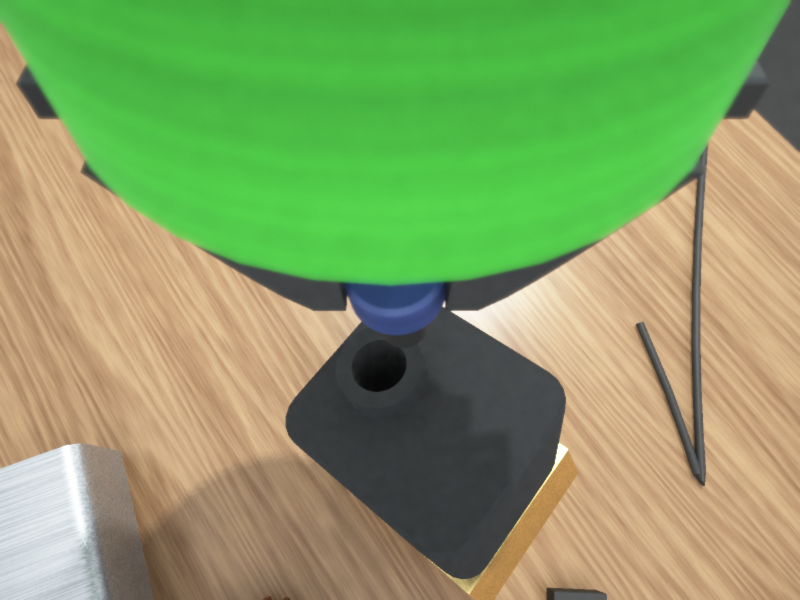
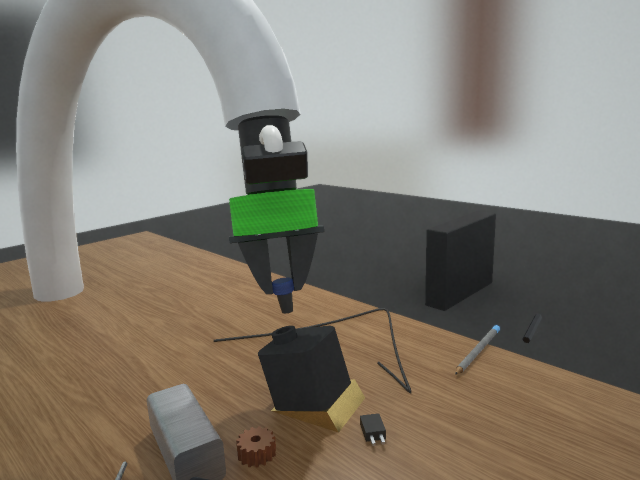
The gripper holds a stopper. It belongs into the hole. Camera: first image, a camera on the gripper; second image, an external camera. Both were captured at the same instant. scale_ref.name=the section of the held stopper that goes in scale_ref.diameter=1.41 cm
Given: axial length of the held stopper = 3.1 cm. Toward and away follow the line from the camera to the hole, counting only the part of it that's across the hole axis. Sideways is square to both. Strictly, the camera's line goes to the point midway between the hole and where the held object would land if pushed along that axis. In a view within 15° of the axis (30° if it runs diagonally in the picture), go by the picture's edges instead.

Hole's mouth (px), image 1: (378, 365)
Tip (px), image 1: (404, 326)
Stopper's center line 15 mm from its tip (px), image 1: (399, 300)
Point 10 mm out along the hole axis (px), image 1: (370, 349)
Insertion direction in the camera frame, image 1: [0.18, 0.49, 0.85]
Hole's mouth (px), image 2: (283, 330)
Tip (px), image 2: (287, 311)
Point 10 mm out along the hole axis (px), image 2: (279, 320)
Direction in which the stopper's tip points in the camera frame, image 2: [0.16, 0.97, 0.20]
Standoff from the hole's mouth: 15.1 mm
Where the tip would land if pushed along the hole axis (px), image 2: (292, 326)
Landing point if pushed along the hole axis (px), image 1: (414, 353)
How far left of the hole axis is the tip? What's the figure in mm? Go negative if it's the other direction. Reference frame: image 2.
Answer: -9.2
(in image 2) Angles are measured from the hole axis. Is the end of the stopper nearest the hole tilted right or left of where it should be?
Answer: left
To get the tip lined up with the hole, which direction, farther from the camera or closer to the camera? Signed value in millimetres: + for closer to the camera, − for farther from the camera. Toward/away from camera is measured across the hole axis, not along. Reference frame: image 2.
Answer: 2.8
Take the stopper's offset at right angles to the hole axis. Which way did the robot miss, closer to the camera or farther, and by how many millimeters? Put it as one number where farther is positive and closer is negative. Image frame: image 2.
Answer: +2.8 mm
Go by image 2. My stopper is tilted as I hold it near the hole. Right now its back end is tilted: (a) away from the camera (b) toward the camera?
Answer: b
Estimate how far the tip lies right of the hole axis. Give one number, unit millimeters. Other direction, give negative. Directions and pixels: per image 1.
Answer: 9.6
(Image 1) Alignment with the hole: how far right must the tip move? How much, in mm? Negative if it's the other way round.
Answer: -9.6
